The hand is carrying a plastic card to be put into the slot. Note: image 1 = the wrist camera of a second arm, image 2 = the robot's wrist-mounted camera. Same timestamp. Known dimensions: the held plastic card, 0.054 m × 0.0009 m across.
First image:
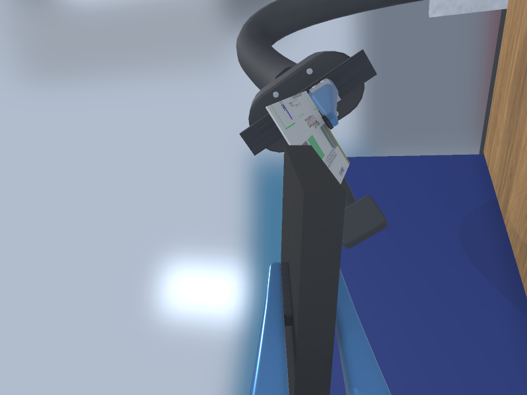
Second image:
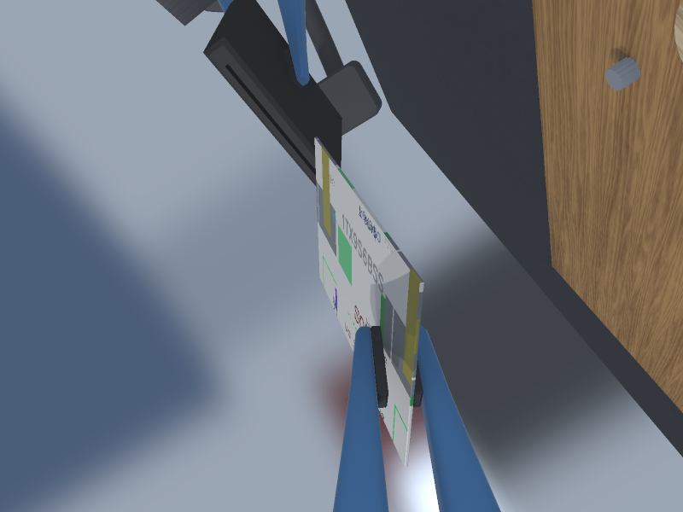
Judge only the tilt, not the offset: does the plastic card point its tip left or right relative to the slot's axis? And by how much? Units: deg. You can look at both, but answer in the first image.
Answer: left, 18°
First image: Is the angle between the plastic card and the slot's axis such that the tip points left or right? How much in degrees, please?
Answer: left, 18°
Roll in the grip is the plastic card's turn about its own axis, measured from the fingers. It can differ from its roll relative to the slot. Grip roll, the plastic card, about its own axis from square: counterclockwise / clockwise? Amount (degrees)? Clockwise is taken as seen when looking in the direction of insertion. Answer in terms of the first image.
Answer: counterclockwise, 1°
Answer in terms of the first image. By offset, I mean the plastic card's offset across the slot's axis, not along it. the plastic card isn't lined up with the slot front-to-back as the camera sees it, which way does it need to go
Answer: back, away from the camera
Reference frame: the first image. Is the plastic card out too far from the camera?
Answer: No
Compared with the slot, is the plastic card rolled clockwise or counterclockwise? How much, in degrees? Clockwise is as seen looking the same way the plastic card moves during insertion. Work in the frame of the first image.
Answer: clockwise, 35°
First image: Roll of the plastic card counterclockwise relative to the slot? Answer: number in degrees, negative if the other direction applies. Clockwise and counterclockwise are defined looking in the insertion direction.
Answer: -35
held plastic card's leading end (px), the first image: (298, 158)
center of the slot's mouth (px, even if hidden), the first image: (292, 233)
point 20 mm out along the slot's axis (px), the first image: (288, 215)
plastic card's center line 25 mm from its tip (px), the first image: (309, 147)
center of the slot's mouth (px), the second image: (275, 124)
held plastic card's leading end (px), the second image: (318, 212)
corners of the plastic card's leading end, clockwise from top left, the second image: (314, 141), (317, 140), (321, 273), (319, 273)
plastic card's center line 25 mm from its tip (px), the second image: (337, 247)
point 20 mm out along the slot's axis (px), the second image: (269, 152)
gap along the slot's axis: 32.9 mm
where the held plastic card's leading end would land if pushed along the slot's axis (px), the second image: (322, 162)
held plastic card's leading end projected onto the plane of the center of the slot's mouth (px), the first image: (307, 177)
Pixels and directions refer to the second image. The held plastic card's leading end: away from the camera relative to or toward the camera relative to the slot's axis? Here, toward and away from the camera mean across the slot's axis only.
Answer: away
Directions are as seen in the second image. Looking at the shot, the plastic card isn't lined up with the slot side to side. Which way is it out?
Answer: Right
